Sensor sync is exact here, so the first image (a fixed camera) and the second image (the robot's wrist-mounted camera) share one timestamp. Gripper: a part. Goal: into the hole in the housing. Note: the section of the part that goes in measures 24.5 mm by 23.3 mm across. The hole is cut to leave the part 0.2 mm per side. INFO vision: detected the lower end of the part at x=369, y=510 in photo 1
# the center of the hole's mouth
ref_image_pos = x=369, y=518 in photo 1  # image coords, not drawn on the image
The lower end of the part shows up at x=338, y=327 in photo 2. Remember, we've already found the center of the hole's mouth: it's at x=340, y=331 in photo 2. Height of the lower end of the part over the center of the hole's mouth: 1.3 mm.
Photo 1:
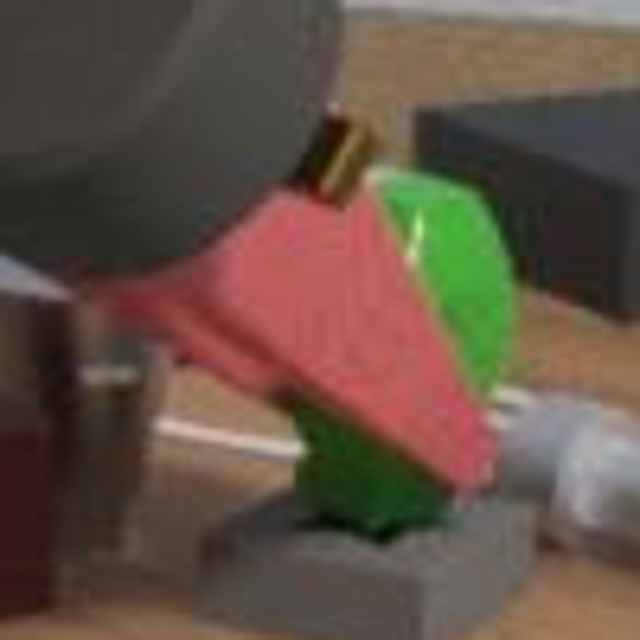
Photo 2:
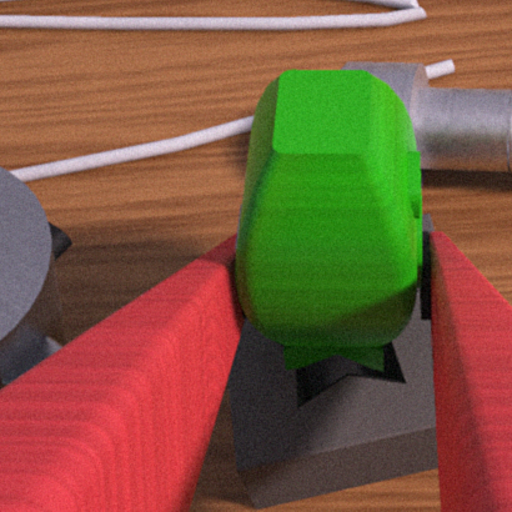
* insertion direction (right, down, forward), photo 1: [-0.01, 0.92, 0.38]
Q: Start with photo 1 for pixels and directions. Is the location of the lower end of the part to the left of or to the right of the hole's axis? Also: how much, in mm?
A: 0.0 mm
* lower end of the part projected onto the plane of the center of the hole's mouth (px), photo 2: x=339, y=331
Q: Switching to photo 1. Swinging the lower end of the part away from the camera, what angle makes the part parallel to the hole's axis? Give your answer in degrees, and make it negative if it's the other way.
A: -3
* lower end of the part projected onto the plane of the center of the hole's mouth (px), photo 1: x=369, y=518
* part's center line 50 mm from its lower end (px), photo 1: x=415, y=200
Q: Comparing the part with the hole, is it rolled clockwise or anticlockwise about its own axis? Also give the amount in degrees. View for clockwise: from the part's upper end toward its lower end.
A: clockwise, 11°
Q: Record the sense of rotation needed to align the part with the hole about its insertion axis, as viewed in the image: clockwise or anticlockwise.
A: anticlockwise
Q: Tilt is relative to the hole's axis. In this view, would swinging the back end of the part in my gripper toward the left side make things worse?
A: No
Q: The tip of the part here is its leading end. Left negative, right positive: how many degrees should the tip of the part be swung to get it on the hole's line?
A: 6°
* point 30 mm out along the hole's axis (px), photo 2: x=307, y=223
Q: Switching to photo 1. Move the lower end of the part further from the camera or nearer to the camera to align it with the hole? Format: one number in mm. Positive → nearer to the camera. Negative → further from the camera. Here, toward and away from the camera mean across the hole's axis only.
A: 0.2
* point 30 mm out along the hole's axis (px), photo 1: x=375, y=331
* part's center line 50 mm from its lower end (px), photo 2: x=323, y=118
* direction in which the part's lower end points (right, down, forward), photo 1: [-0.11, 0.89, 0.44]
